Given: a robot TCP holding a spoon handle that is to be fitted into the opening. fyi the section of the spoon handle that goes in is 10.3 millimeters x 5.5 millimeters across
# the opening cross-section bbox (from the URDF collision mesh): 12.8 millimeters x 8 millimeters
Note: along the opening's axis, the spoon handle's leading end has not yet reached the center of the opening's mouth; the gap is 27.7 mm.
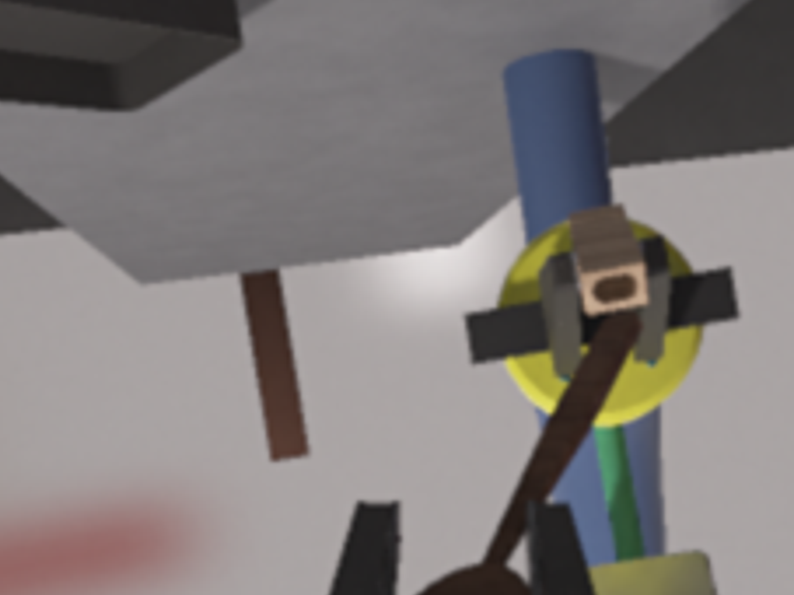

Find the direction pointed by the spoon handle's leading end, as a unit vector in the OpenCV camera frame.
[0.36, -0.60, 0.71]

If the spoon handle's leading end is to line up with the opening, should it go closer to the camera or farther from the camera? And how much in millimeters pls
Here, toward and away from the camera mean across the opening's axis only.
farther, 5 mm

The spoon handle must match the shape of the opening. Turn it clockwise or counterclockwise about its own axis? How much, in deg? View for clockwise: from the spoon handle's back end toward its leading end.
clockwise, 5°

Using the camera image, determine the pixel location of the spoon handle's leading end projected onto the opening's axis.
[629, 336]

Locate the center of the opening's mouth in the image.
[615, 289]

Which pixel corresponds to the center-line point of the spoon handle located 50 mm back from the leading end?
[563, 435]

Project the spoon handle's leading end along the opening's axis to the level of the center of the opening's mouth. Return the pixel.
[613, 271]

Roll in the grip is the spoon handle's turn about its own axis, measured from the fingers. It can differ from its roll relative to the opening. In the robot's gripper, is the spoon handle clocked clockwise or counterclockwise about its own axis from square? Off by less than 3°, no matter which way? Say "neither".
counterclockwise

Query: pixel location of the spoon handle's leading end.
[627, 317]

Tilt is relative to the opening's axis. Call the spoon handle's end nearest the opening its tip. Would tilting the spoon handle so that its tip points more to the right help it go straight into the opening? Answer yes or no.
no
